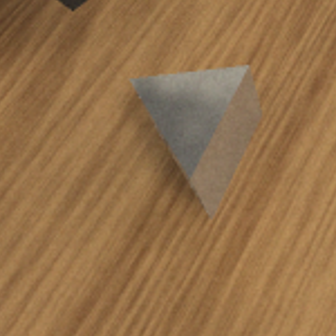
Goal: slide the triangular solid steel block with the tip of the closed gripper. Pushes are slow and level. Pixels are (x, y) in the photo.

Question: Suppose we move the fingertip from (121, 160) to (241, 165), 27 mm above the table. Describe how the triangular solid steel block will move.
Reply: It slides, and turns counterclockwise by about 45° (seen from above).
